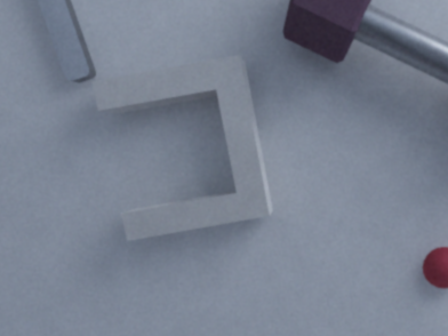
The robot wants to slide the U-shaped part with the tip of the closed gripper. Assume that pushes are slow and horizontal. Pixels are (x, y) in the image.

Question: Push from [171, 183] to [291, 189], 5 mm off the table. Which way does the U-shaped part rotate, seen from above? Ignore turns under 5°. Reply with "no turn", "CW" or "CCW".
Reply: CCW
